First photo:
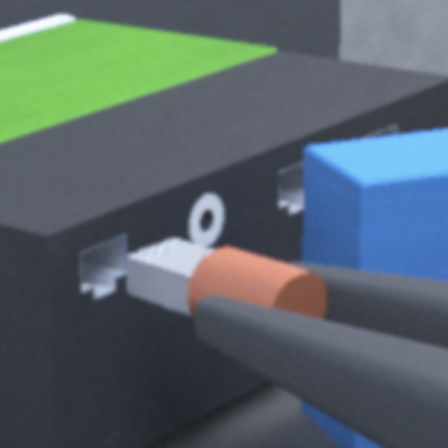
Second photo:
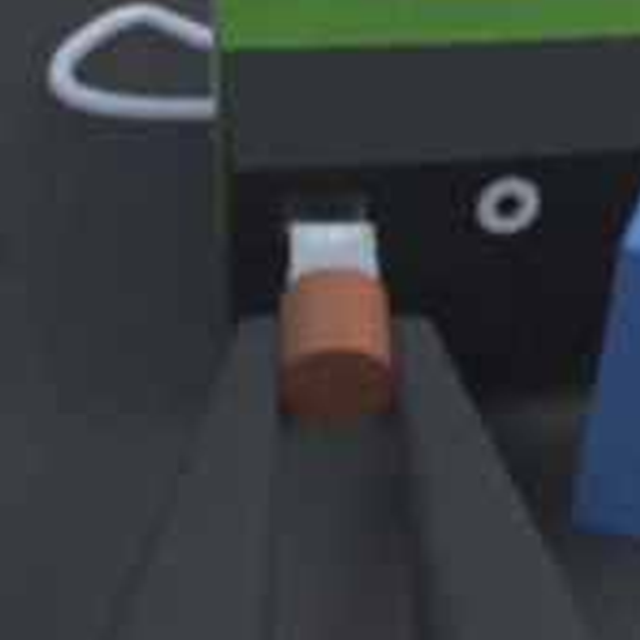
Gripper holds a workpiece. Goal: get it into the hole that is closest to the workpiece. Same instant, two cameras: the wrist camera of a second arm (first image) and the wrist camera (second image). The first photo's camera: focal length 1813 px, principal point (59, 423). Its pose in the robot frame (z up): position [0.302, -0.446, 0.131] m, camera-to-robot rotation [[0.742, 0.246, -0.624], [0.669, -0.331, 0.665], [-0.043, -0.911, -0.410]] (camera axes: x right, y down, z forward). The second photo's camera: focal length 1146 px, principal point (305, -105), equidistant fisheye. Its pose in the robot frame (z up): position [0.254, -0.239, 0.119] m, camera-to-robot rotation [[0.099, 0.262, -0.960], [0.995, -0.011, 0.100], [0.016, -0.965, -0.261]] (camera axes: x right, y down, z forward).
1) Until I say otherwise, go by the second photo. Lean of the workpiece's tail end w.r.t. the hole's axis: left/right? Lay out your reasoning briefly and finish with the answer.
Tip at (331, 242)
30 mm back along its center line: (336, 370)
If it were straight, that would be at (360, 369)
The difference has a component of 23.8 px left
At about 8.14 px/mm, that's 23.8 / 8.14 = 2.9 mm
Its tail end leans asin(2.9 / 30) = 6° that way, so its tip points right
Final answer: left
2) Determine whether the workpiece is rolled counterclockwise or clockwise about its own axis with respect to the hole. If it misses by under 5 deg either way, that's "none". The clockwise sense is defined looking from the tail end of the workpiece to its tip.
none
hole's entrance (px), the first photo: (103, 263)
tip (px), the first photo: (150, 265)
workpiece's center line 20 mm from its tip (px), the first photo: (236, 292)
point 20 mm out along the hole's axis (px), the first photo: (193, 286)
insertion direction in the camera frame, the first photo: [-0.74, -0.25, 0.62]
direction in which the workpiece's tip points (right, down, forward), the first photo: [-0.67, -0.28, 0.69]
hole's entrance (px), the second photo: (325, 216)
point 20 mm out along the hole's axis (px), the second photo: (341, 288)
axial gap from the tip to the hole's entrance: 10.9 mm
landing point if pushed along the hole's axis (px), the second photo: (323, 205)
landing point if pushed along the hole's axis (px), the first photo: (102, 253)
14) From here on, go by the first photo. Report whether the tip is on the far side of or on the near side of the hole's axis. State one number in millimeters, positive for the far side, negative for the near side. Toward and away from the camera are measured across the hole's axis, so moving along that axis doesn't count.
-1.1
